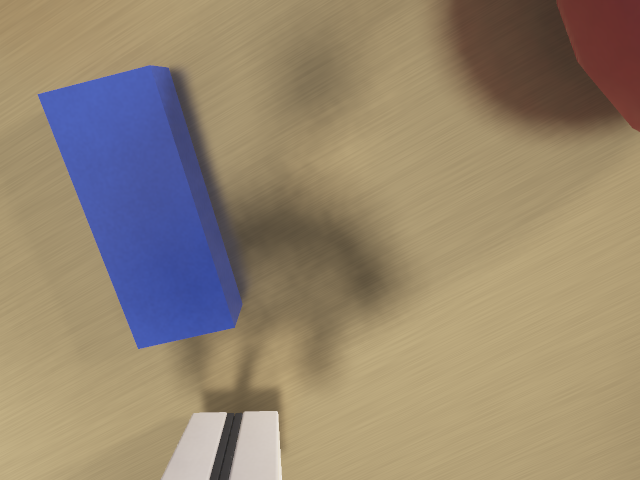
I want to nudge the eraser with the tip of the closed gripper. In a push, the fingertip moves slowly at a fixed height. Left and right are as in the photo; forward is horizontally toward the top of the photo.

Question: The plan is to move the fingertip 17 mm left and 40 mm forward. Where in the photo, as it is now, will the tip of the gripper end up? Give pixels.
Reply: [151, 294]

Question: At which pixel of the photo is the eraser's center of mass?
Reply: [152, 212]

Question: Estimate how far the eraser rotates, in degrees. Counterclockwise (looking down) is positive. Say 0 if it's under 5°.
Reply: -13
